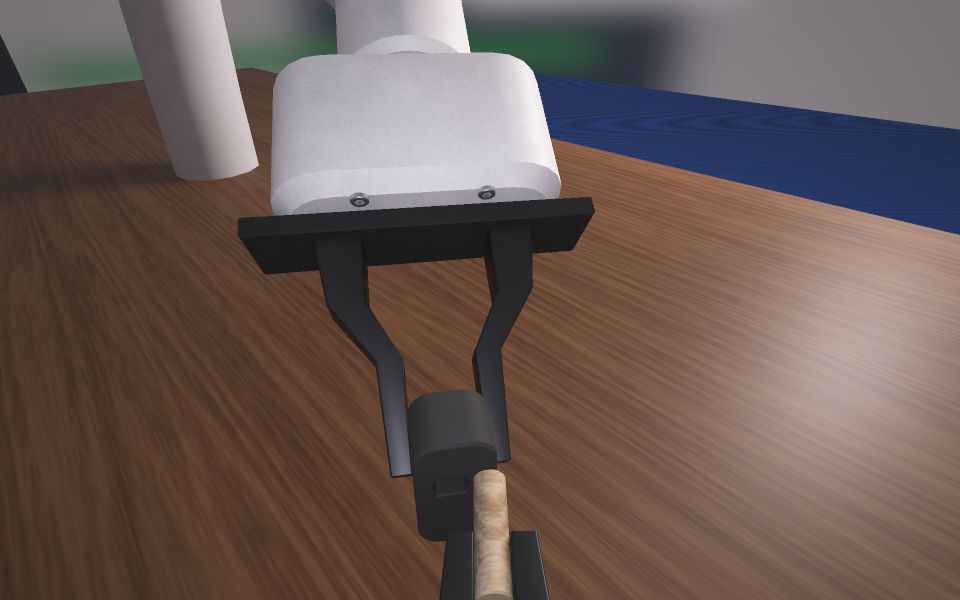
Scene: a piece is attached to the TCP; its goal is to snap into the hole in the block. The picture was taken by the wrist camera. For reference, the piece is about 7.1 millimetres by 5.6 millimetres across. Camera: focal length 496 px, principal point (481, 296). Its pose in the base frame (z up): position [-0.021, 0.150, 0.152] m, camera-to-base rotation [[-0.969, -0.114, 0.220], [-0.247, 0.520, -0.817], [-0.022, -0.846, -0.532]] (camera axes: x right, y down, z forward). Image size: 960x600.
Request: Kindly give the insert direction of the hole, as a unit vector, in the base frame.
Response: [0.41, -0.91, 0.05]
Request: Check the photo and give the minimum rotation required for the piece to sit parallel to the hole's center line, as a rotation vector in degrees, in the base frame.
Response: [0, 0, 9]
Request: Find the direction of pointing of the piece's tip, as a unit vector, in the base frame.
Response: [0.26, -0.96, 0.05]
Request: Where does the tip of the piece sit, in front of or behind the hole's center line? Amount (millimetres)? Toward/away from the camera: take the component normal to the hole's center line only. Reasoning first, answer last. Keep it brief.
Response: Tip at (489, 478), hole at (451, 487)
Gap along the axis ≈ 0.6 mm
Pushed straight in, it lands at (488, 475)
Its miss has a component of 3.6 px toward the viewer
Scale that way ≈ 2.71 px/mm
Offset = 3.6 / 2.71 = 1.3 mm
Final answer: 1.3 mm in front
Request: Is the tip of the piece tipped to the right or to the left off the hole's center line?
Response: Right
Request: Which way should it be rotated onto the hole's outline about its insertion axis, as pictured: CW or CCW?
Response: CCW
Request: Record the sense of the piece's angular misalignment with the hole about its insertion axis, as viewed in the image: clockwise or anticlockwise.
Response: clockwise
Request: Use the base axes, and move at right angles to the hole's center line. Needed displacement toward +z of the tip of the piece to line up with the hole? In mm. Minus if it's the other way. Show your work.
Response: Move to the right ≈ -8.7 mm, along [-0.91, -0.41, 0.08]
Move away from the viewer ≈ 1.3 mm, along [-0.06, -0.08, -1.00]
z: -8.7 × 0.08 + 1.3 × -1.0 = -2.0 mm
Final answer: -2.0
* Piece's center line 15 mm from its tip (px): (491, 544)
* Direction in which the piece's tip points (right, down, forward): [-0.02, -0.57, 0.82]
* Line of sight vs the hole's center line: 56°
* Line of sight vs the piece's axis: 55°
